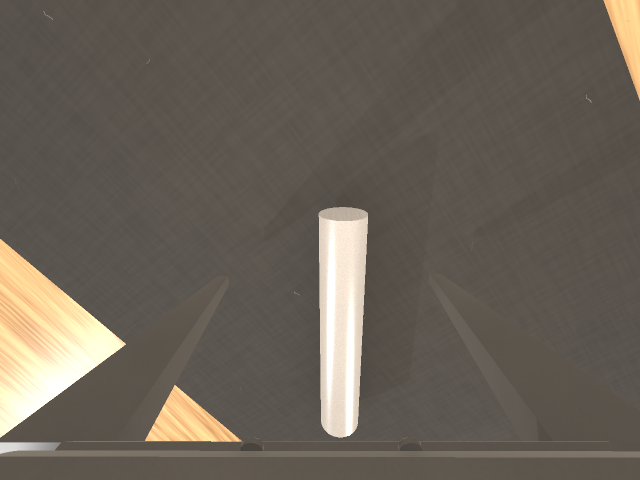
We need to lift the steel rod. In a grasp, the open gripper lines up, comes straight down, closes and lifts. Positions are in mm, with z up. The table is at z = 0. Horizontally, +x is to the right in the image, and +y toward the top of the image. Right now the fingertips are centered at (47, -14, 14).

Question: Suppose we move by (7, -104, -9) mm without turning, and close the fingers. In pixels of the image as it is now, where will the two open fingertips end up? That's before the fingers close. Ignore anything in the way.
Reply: (260, 409) and (416, 409)

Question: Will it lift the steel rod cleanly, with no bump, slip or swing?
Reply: No.

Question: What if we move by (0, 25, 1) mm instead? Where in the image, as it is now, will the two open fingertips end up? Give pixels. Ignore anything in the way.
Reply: (222, 236) and (436, 233)
